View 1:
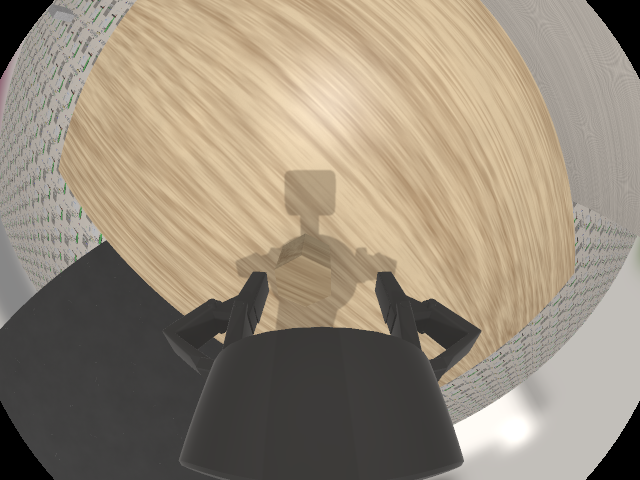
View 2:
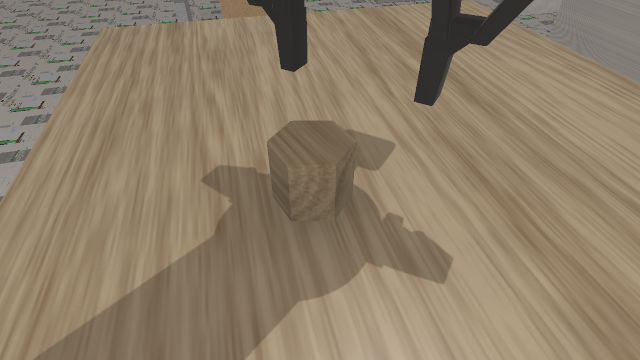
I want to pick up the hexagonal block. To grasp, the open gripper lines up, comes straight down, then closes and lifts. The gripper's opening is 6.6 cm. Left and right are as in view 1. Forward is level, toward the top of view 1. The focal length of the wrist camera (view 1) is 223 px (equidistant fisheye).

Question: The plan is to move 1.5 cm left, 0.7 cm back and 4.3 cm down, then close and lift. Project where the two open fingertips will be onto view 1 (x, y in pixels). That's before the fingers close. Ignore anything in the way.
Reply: (261, 257) and (344, 257)

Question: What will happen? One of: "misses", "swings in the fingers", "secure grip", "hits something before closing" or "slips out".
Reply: secure grip

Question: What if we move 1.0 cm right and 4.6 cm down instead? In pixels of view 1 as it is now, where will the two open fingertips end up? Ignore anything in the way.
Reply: (293, 248) and (376, 248)

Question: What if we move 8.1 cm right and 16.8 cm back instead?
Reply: (363, 400) and (418, 392)
